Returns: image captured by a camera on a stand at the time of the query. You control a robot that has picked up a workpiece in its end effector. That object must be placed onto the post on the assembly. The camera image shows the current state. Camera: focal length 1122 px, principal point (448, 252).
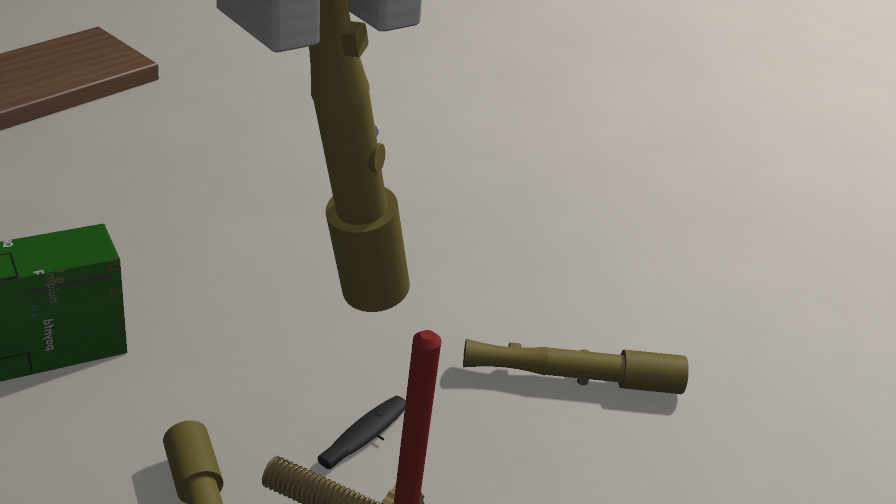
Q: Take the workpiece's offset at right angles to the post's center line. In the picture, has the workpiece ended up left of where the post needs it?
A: Yes
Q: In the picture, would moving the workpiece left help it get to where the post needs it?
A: No
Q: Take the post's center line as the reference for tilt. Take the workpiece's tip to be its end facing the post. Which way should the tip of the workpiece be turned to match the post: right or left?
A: Left
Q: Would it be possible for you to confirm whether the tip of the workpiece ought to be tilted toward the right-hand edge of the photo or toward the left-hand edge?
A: It ought to be tilted toward the left-hand edge.
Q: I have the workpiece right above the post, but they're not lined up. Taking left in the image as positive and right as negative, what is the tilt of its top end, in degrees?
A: 10°
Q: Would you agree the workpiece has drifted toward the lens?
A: Yes
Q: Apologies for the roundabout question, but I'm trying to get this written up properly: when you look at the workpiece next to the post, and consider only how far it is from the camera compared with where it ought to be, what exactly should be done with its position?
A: Move it farther from the camera
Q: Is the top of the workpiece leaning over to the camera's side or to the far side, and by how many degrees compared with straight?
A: To the camera's side, 9 degrees.
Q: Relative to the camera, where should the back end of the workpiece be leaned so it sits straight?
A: Away from the camera
